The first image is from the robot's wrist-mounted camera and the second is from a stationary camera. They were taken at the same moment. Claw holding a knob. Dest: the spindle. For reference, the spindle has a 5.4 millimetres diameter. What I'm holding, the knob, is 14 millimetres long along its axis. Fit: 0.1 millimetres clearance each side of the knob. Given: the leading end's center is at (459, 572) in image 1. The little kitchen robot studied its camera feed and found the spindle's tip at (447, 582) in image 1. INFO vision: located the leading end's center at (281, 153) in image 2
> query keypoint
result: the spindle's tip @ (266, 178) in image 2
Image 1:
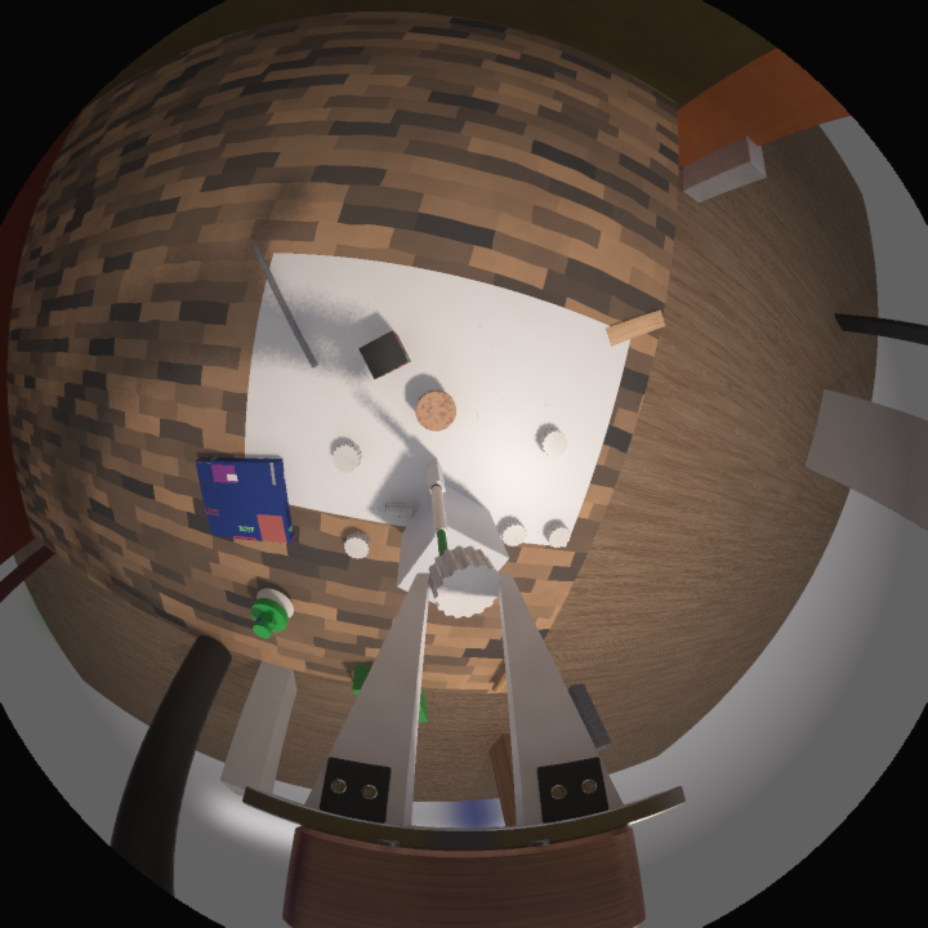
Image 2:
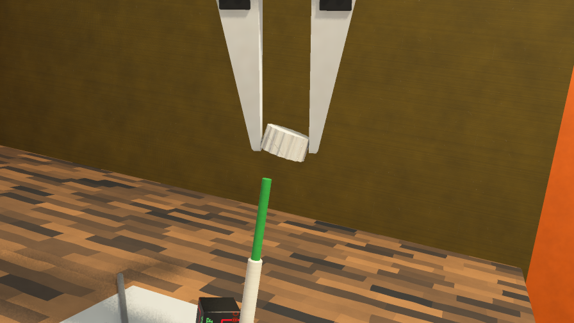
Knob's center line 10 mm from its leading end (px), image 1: (466, 586)
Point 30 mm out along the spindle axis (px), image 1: (452, 627)
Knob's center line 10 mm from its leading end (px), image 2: (287, 137)
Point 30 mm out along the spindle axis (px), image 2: (274, 126)
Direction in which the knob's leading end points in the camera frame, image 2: [-0.33, 0.93, 0.16]
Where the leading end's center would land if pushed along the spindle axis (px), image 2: (278, 175)
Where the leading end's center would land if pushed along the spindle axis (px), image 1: (455, 554)
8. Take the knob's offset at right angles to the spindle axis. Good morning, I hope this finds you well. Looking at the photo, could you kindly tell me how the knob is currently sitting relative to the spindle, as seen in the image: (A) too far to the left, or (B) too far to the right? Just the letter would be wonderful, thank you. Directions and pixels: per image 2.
B
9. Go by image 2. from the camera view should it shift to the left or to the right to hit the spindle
to the left
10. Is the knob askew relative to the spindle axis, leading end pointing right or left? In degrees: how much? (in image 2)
Left, 11 deg
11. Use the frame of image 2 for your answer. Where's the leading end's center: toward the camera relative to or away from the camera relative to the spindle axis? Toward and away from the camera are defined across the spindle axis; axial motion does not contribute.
Away
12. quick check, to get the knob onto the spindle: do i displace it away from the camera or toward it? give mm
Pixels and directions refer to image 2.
toward the camera, 16 mm
